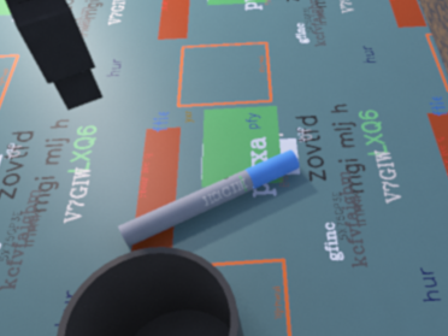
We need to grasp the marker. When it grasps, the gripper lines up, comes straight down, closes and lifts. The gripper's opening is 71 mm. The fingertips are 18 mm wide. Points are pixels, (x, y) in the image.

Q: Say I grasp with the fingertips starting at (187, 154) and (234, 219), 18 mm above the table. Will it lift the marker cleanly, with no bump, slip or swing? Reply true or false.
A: false
